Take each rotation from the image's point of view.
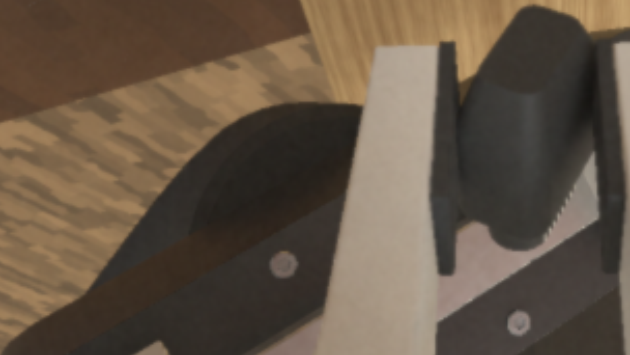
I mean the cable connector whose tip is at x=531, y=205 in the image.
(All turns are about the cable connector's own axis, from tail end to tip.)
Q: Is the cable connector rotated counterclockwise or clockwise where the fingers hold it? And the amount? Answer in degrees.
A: Clockwise, 26 degrees

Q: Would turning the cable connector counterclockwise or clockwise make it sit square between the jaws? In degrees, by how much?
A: Counterclockwise, 26 degrees
